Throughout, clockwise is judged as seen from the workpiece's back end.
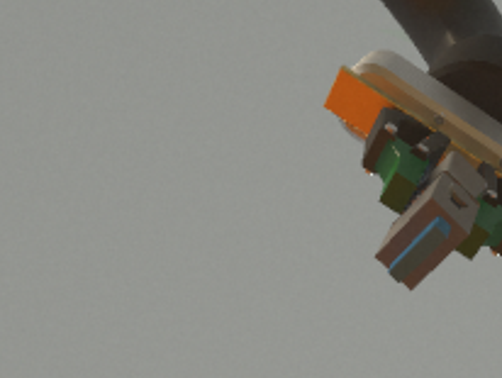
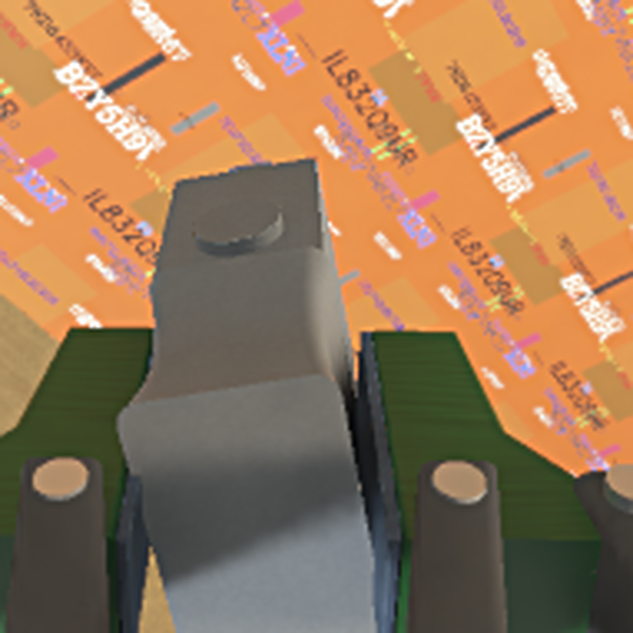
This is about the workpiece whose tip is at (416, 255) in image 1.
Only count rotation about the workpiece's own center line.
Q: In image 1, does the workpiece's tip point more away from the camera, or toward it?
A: Toward
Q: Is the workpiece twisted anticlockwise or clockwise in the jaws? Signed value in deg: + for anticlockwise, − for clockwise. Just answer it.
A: 12
